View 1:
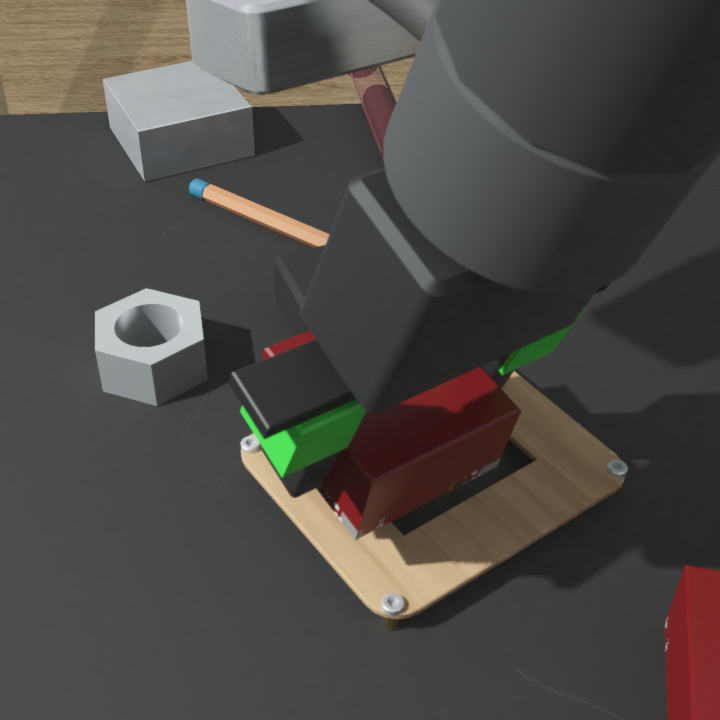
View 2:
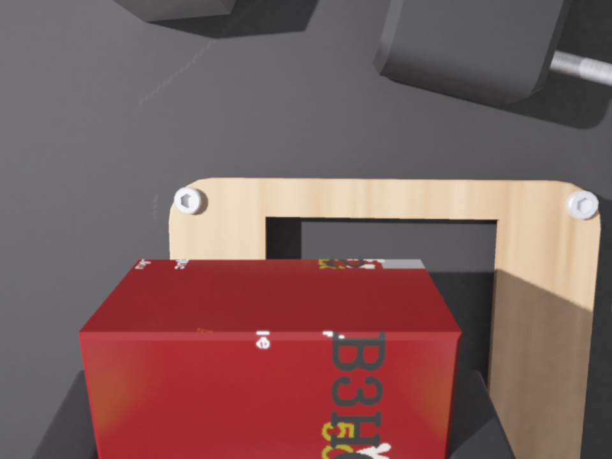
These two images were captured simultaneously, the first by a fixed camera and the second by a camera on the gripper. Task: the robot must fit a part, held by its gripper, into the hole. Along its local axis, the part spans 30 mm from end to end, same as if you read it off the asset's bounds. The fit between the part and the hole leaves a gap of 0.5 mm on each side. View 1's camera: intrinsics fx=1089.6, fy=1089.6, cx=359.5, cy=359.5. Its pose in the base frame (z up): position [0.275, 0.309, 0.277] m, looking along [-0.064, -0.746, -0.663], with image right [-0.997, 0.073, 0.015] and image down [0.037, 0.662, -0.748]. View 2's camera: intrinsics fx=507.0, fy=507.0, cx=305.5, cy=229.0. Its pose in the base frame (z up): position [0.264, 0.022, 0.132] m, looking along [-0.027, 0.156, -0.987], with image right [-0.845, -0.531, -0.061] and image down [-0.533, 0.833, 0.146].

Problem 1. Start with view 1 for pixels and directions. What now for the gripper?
Tilt the part's rear end 9 degrees to the left and 6 degrees further from the camera, pivoting on its leading end. Move the part 14 mm to the right and 18 mm further from the camera. Then push it straight in.
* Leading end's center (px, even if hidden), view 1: [375, 439]
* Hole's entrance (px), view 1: [419, 444]
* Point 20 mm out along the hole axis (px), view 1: [422, 402]
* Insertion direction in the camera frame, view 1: [-0.01, 0.75, 0.66]
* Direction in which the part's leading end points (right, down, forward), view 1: [-0.17, 0.66, 0.73]
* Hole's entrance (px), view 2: [378, 330]
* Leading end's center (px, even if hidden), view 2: [281, 377]
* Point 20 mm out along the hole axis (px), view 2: [385, 362]
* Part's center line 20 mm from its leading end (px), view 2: [276, 443]
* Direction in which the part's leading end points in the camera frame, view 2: [0.00, -0.32, 0.95]
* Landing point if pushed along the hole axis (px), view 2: [290, 344]
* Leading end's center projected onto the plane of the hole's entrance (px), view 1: [374, 480]
